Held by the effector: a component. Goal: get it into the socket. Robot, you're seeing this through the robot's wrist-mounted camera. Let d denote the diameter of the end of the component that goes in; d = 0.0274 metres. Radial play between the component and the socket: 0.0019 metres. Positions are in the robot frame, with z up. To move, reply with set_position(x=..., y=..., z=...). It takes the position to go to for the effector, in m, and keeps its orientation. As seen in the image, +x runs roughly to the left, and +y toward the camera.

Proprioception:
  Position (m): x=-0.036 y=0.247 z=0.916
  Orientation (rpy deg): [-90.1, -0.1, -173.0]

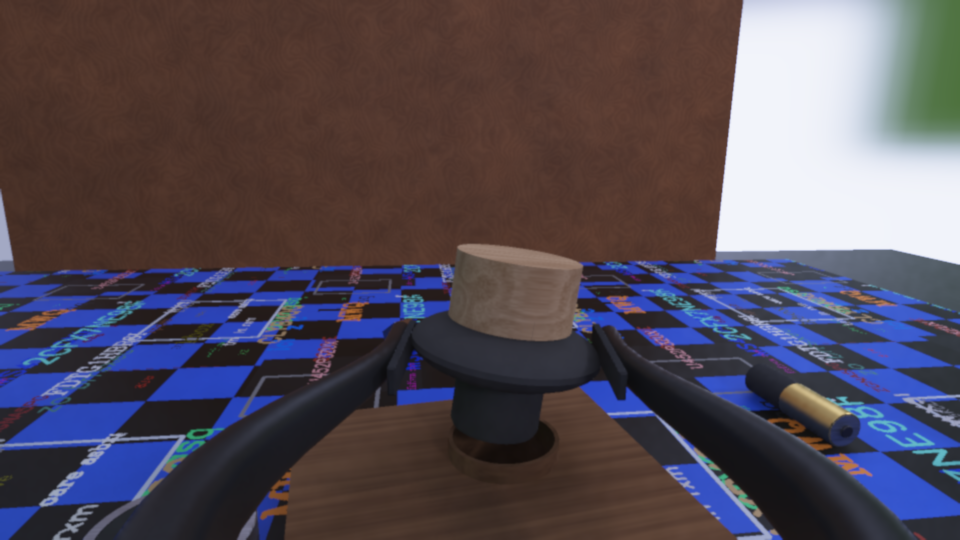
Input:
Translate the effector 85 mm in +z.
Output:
set_position(x=-0.036, y=0.247, z=1.001)
